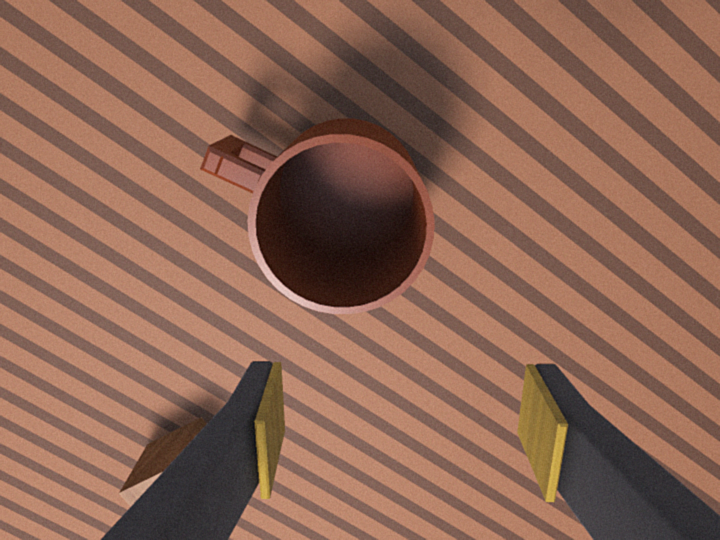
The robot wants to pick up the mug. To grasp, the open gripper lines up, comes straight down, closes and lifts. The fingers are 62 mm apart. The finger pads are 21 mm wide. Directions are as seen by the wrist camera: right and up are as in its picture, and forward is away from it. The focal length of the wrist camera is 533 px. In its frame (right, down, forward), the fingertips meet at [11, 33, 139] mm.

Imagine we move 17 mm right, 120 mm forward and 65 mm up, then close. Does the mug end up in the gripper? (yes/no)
yes

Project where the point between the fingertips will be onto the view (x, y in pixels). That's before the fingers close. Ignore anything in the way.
[418, 204]

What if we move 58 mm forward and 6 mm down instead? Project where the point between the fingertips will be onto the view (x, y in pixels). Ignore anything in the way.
[389, 376]

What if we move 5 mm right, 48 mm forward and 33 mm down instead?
[404, 457]
